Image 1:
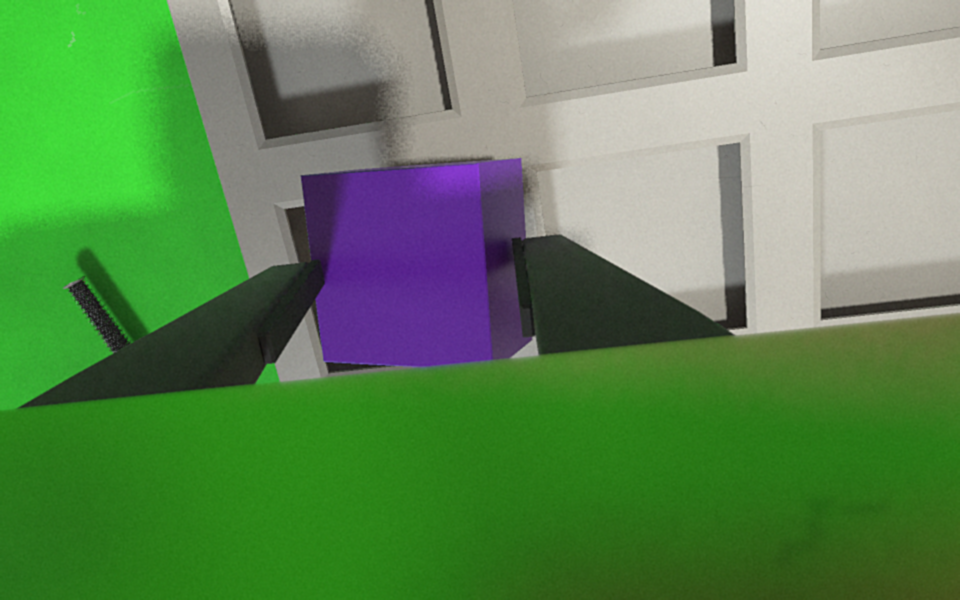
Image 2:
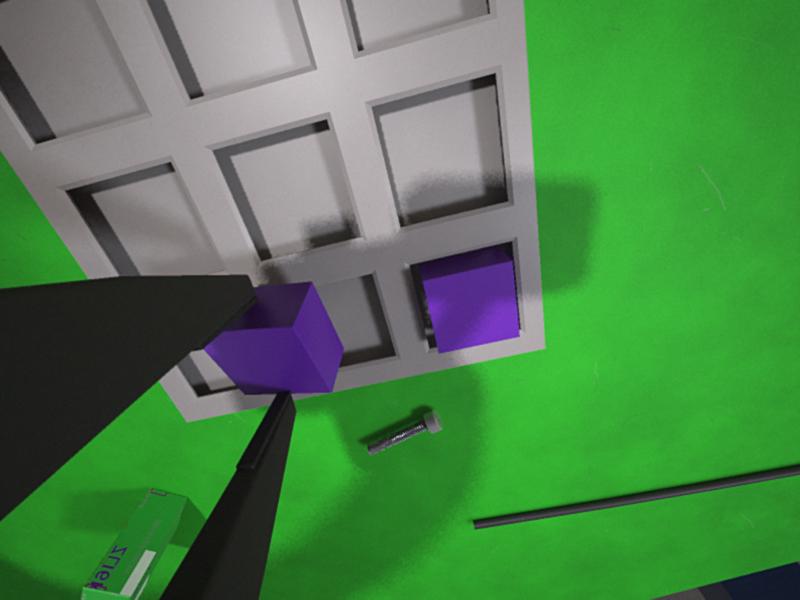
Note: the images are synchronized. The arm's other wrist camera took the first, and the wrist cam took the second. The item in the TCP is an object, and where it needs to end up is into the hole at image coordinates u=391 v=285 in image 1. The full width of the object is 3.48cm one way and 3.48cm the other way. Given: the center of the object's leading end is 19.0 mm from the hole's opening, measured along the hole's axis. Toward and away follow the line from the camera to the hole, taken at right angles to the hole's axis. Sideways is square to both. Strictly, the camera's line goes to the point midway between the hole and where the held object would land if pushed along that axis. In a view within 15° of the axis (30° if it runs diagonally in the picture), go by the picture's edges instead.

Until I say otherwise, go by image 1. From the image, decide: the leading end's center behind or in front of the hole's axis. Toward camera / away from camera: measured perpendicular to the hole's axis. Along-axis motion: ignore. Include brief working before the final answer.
Image 1: leading end at (445, 252), hole at (391, 285)
Image 2: leading end at (286, 320), hole at (338, 328)
Let g be the gap along the axis, d the offset away from image 1's camera, and s the offset to the right in image 1
s ≈ 6.6 mm
In image 1 it looks -11.1 mm out along the axis: 0.41 g + 0.91 d - 0.04 s = -11.1
In image 2 it looks 2.1 mm out along the axis: 0.52 g + 0.11 d - 0.85 s = 2.1
Solving: g = 19.2 mm, d = -20.5 mm
Final answer: In front
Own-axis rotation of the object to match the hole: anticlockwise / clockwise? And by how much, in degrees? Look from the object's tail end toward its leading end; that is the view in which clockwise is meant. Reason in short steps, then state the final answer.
Across its leading end, its midline runs from (437, 163) to (452, 336)
Matched to the hole, that would run from (433, 164) to (456, 336)
So it's rolled about 3° clockwise
Final answer: Anticlockwise, 3 degrees
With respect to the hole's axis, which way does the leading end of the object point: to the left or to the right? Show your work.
Leading end at (445, 252)
20 mm back along its center line: (394, 270)
If it were straight, that would be at (428, 287)
The difference has a component of 37.5 px to the left
At about 5.78 px/mm, that's 37.5 / 5.78 = 6.5 mm
Its tail end leans asin(6.5 / 20) = 19° that way, so its leading end points to the right
Final answer: Right
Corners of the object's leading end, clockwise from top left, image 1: (361, 168), (521, 157), (532, 339), (378, 333)
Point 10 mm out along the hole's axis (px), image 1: (381, 301)
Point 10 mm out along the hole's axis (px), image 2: (335, 340)
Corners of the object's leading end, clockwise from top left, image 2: (220, 290), (312, 280), (344, 347), (265, 352)
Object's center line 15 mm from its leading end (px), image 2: (271, 352)
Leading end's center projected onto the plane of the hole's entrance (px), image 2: (298, 298)
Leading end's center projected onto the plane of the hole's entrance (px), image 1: (457, 226)
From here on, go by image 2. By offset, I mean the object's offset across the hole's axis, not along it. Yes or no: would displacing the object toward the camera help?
No
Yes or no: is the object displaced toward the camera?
Yes
